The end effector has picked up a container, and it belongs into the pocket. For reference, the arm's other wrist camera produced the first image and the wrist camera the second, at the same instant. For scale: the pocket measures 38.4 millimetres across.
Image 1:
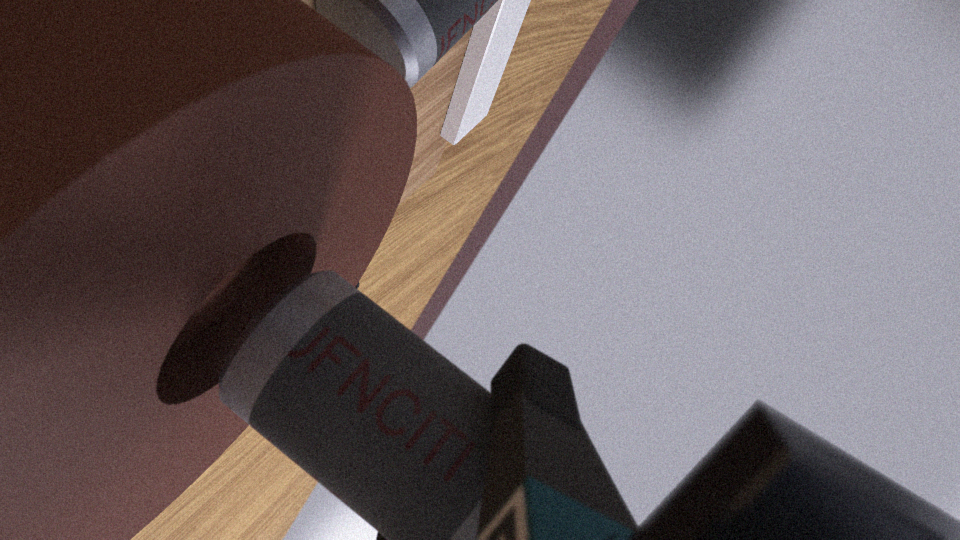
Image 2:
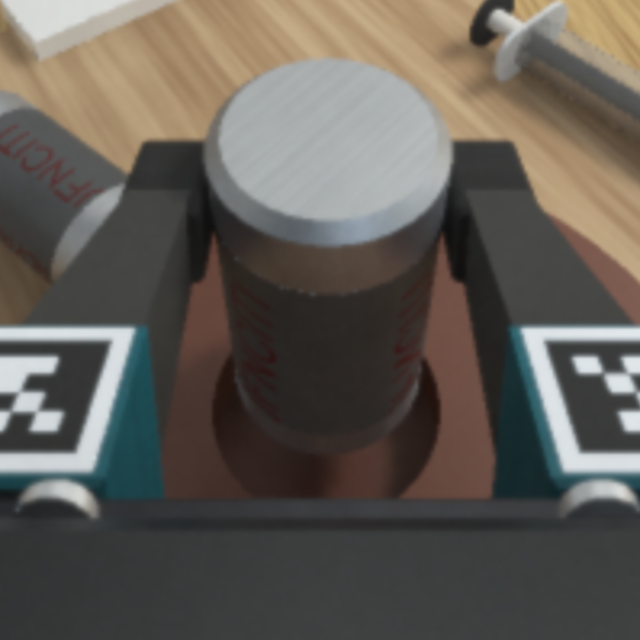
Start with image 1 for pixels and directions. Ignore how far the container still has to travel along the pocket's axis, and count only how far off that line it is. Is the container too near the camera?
No
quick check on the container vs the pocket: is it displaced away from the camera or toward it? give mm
away from the camera, 3.0 mm
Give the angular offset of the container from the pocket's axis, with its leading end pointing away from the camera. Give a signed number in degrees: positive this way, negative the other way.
0
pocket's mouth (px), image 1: [243, 318]
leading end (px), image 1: [274, 330]
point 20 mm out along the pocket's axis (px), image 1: [329, 387]
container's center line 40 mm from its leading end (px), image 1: [445, 467]
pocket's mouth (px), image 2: [326, 402]
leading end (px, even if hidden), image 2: [327, 369]
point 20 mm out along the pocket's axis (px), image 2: [326, 340]
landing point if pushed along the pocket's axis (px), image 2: [327, 382]
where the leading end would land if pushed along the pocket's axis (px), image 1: [254, 314]
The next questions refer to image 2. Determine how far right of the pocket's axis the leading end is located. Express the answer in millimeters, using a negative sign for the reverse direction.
0.2
